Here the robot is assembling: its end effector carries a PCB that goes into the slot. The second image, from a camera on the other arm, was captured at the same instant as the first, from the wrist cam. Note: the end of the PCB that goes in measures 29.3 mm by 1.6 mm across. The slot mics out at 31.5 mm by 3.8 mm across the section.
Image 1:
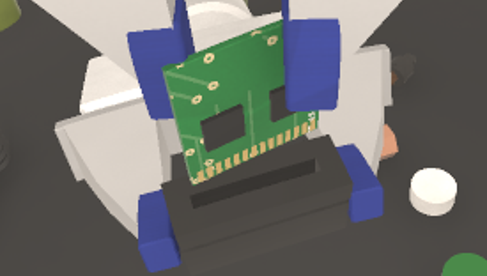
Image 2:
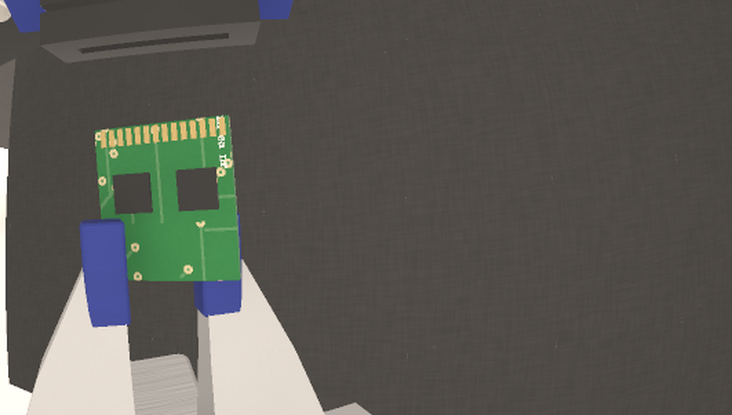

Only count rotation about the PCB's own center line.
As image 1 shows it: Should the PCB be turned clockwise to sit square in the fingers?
Yes
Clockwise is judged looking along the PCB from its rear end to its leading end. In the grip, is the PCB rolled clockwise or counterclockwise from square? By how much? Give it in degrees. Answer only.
28° counterclockwise
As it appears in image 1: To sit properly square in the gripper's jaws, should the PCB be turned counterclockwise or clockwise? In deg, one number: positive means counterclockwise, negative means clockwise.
-28
